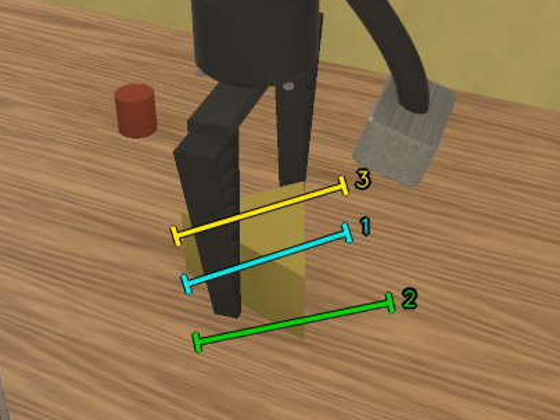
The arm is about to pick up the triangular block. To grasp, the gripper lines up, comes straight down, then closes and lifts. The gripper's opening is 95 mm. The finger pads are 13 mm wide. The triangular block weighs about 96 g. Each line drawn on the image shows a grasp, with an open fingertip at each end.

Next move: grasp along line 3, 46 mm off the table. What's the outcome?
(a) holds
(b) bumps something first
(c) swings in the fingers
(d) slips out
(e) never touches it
e
